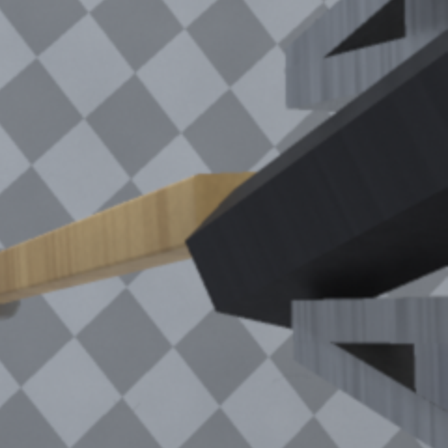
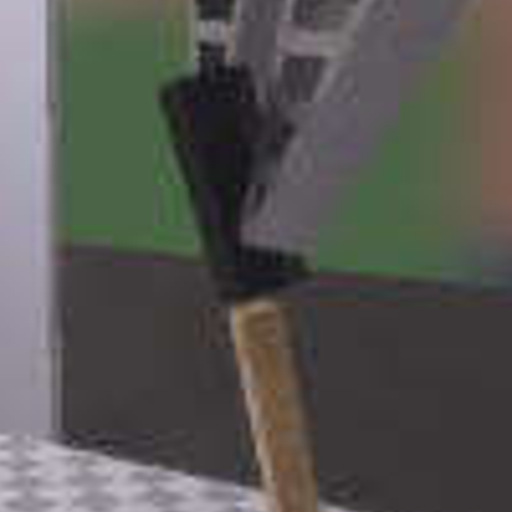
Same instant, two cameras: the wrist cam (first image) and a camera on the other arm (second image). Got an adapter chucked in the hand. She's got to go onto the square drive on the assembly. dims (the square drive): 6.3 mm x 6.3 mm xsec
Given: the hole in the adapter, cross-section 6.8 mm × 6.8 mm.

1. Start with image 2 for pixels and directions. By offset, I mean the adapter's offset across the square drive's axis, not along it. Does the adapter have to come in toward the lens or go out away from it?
out
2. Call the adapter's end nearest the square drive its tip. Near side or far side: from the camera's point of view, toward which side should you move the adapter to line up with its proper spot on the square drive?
Far side
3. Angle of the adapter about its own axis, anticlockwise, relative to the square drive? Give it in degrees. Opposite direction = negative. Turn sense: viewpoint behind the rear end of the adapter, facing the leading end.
13.1
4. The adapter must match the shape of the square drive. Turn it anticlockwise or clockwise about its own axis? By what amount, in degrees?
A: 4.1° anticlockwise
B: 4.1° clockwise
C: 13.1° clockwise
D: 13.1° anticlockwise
C
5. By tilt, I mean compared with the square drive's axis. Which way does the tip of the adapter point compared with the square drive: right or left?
Right
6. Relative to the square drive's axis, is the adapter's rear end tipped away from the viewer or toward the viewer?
Away
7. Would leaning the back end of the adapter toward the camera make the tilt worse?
No
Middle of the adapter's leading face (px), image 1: x=263, y=260
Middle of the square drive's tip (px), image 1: x=231, y=207
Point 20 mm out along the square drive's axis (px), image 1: x=395, y=156
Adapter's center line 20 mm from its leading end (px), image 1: x=426, y=164
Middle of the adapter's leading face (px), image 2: x=265, y=291
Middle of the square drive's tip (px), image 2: x=254, y=308
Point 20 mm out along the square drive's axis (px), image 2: x=228, y=177
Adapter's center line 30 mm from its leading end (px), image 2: x=205, y=91
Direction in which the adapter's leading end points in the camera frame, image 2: [0.29, 0.95, 0.06]
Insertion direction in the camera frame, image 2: [0.21, 0.95, 0.24]
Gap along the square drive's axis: 3.4 mm
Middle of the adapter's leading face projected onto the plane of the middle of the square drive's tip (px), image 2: x=269, y=314
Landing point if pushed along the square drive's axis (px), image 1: x=240, y=264
